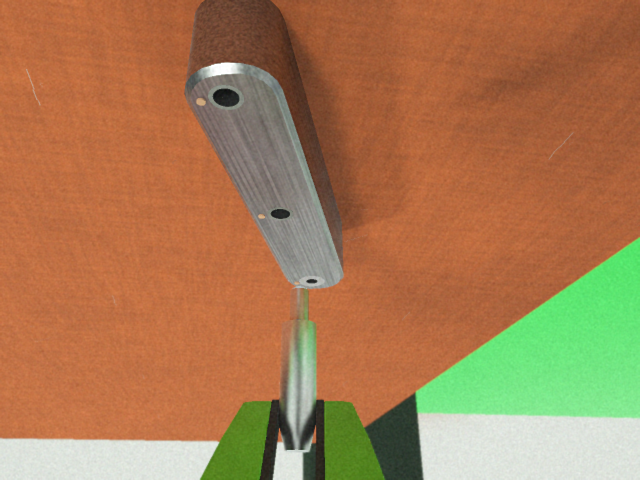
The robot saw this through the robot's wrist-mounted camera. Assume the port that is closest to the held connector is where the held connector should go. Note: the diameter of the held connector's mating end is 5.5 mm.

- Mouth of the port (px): (280, 213)
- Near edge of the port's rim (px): (280, 208)
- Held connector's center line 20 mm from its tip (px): (298, 356)
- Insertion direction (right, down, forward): [-0.01, -0.88, 0.47]
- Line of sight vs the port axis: 59°
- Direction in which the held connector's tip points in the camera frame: [0.00, -0.89, 0.45]
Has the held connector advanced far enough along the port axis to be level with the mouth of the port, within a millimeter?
No
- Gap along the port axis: 20 mm
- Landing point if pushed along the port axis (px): (300, 227)
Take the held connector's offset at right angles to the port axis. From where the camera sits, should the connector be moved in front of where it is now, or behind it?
in front
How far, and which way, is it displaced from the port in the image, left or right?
6 mm right
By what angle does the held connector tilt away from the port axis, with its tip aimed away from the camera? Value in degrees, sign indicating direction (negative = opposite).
-1
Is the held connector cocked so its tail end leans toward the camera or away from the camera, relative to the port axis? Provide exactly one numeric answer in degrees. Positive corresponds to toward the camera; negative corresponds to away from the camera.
-1
